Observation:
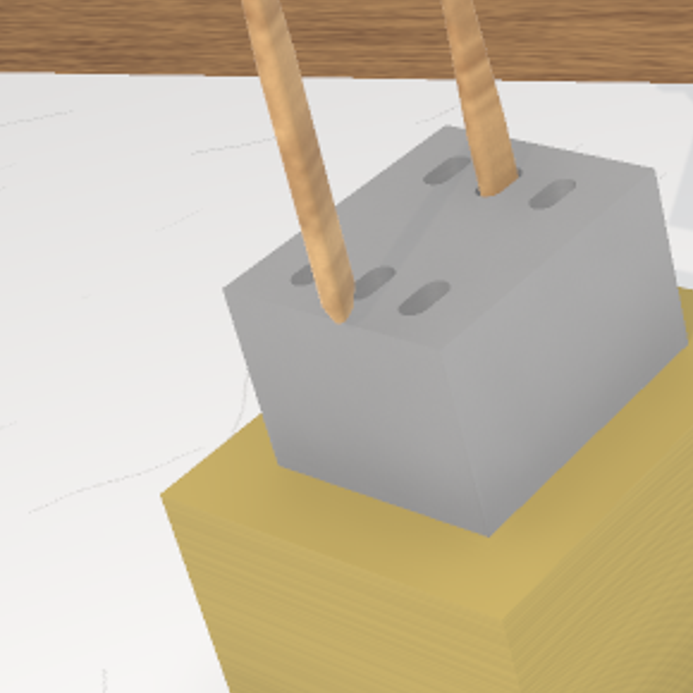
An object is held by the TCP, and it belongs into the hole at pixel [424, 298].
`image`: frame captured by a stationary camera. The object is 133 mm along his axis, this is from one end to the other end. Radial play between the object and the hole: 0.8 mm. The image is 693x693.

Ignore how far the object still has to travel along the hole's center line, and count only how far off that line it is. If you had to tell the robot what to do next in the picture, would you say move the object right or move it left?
I'd say move it right.
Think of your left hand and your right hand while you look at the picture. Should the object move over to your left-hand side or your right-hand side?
It should move over to the right-hand side.
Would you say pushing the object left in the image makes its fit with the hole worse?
Yes
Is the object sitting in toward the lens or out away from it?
in
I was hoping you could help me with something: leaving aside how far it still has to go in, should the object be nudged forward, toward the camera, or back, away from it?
back
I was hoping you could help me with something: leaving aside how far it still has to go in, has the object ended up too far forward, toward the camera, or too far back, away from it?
forward
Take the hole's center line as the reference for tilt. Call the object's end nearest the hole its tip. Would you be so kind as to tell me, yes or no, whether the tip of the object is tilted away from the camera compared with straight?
Yes
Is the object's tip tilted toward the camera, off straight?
No.
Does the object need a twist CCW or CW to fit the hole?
It needs a 23° twist CW.
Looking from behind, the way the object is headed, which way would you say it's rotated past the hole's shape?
Counterclockwise.
